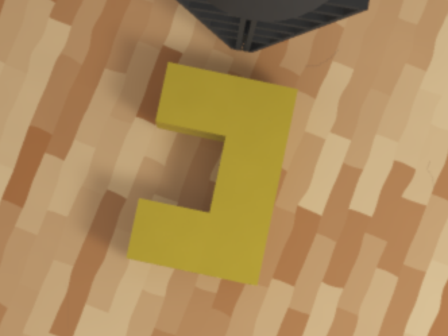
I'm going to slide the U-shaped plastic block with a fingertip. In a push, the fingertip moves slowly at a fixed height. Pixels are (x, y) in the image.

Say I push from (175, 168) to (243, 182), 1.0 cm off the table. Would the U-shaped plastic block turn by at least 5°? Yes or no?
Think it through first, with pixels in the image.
In the image, it goes mostly right.
The center of mass is at (219, 177).
The push's line passes through the center of mass.
Pushing right, through the center of mass, slides it with almost no turn.
Answer: No
